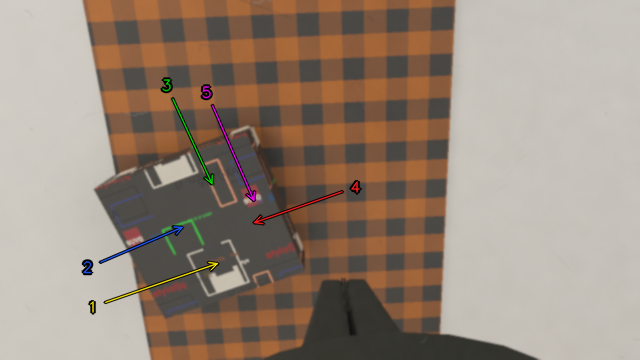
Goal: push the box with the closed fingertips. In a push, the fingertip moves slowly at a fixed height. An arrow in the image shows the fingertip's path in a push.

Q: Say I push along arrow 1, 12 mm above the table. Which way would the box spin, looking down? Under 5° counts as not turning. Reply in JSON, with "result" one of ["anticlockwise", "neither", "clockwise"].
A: {"result": "anticlockwise"}
